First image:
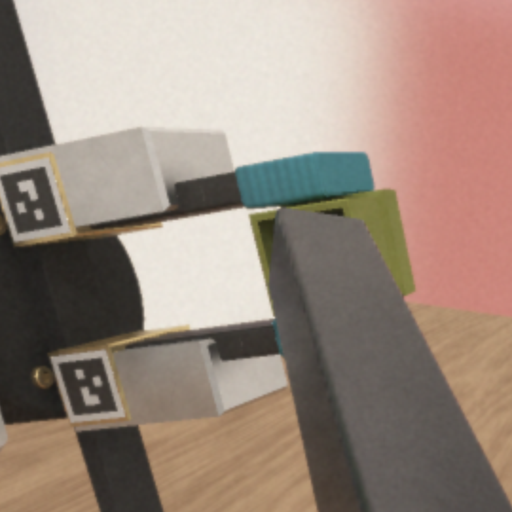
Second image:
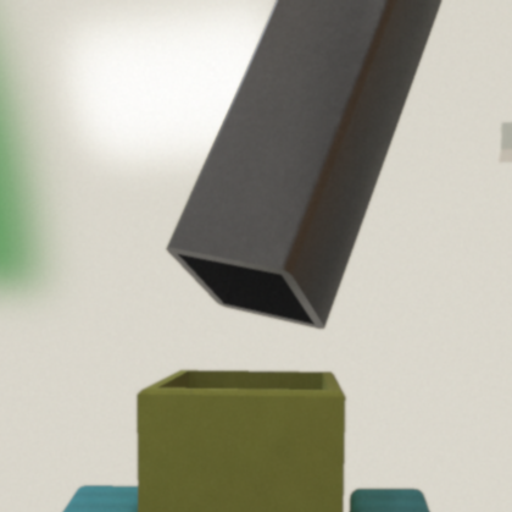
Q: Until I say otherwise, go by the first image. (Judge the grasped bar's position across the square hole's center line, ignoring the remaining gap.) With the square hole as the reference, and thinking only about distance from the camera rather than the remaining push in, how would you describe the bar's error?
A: Closer to the camera than the target
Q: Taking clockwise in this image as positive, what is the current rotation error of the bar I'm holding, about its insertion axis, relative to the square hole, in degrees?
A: +21°
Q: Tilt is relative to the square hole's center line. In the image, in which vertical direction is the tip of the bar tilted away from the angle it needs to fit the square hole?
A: Up
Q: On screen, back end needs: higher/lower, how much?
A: Higher, 20°
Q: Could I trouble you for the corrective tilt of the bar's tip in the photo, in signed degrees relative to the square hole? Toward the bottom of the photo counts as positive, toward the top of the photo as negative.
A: +20°
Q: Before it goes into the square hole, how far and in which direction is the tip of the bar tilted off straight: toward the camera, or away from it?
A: 19° away from the camera
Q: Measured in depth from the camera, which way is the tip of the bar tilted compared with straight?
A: Away from the camera
